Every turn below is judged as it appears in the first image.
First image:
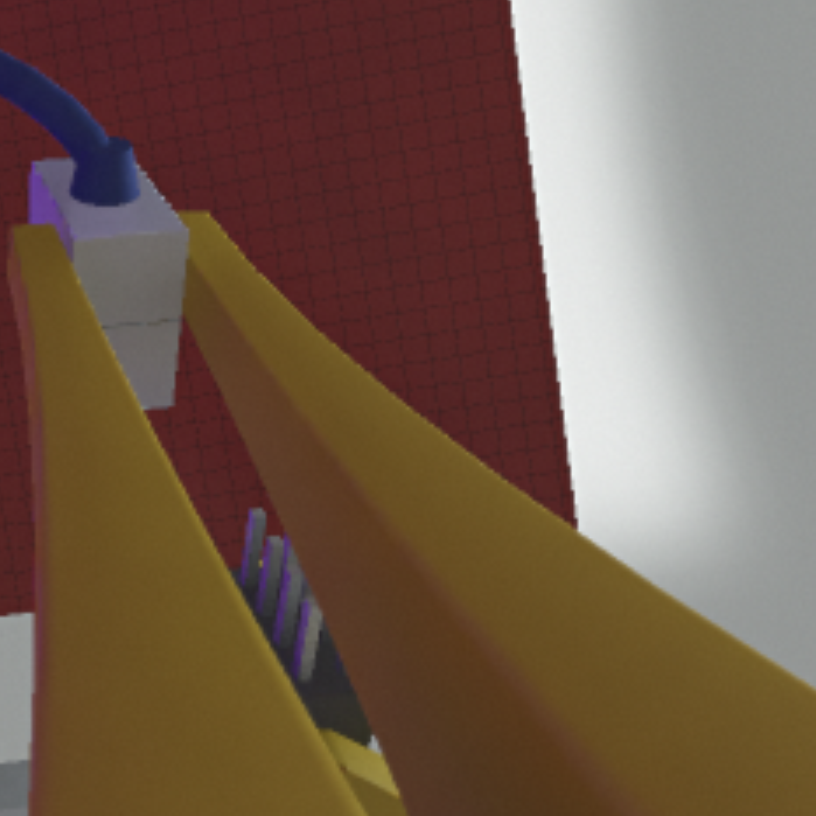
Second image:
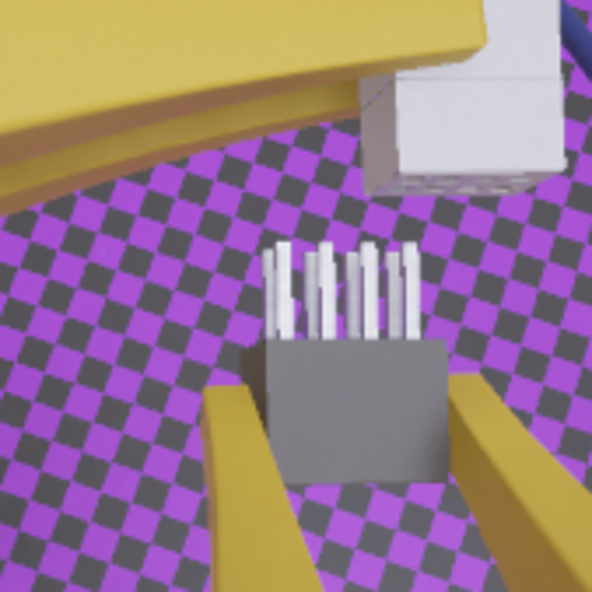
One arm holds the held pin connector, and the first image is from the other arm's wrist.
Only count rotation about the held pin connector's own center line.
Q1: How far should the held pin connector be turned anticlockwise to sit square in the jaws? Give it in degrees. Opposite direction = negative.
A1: -5
